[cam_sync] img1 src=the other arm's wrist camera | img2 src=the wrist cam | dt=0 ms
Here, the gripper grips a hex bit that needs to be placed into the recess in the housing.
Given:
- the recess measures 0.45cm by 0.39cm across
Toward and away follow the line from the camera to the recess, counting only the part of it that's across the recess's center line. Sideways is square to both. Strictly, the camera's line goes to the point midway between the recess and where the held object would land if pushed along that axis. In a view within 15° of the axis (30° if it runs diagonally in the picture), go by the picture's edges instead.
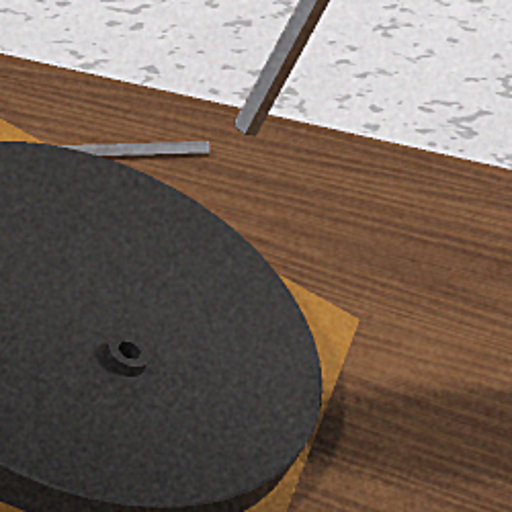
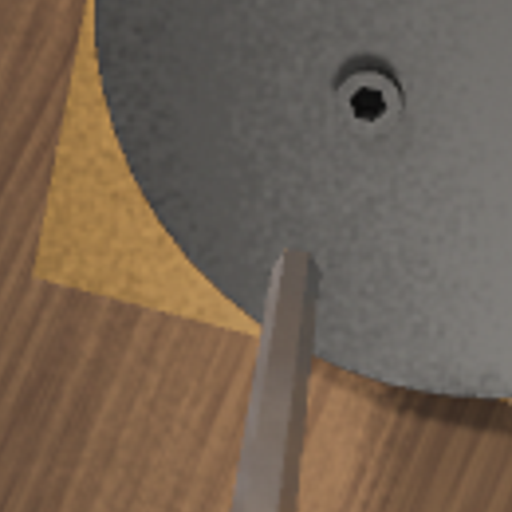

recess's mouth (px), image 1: (129, 350)
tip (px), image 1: (244, 129)
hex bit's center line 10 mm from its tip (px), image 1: (275, 72)
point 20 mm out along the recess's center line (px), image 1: (172, 266)
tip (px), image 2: (296, 269)
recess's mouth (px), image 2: (368, 104)
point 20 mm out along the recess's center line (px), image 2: (343, 160)
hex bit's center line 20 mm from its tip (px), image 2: (280, 384)
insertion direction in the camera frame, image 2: [0.09, -0.22, 0.97]
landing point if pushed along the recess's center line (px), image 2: (367, 105)
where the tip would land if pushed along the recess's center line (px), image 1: (130, 350)
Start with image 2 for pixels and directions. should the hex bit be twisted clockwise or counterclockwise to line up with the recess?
clockwise
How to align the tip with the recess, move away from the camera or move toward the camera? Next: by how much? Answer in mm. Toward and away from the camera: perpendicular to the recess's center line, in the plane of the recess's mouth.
0.1 mm toward
